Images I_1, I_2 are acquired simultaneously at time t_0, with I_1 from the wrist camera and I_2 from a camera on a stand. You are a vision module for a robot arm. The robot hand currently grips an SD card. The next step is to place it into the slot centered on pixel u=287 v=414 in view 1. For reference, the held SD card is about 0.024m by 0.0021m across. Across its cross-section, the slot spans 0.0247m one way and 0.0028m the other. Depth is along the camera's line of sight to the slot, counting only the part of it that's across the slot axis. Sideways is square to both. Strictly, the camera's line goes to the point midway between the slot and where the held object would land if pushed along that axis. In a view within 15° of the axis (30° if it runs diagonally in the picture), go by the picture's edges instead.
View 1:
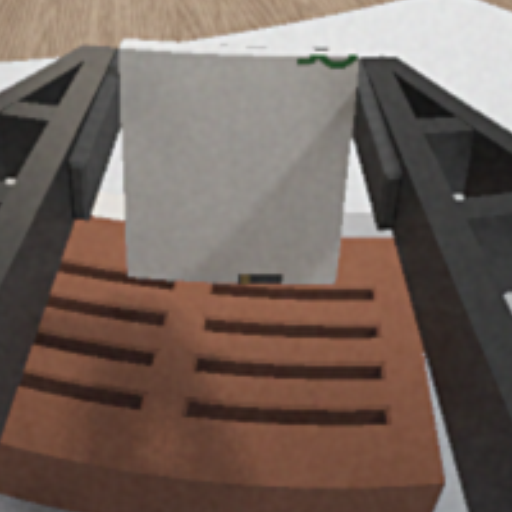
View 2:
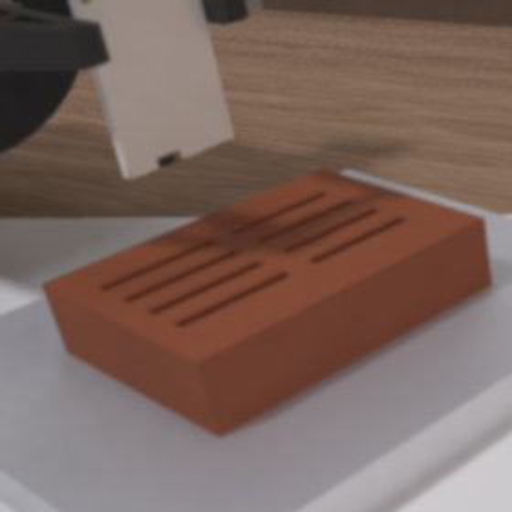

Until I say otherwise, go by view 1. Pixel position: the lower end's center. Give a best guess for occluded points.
(231, 278)
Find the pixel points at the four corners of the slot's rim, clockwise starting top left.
(188, 399), (385, 407), (387, 422), (185, 414)
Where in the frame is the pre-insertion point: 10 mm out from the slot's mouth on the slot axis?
(292, 370)
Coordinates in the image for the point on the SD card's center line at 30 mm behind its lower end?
(238, 66)
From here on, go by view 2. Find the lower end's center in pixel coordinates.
(181, 157)
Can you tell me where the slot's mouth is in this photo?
(157, 263)
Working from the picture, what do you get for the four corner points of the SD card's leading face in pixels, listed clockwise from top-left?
(124, 178), (227, 136), (234, 138), (131, 180)
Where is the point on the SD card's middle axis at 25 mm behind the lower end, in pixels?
(143, 20)
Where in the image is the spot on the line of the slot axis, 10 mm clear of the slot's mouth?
(143, 216)
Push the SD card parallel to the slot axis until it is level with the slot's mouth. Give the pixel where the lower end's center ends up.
(208, 256)
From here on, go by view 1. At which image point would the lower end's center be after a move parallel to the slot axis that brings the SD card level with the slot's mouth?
(228, 379)
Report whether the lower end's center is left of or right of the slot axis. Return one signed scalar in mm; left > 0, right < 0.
7.7
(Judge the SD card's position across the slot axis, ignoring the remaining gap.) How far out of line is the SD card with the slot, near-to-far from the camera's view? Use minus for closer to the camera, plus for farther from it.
+6.1 mm
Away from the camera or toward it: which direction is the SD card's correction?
Toward the camera.
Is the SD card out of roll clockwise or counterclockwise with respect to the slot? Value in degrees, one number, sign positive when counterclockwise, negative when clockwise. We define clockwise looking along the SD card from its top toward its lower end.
4
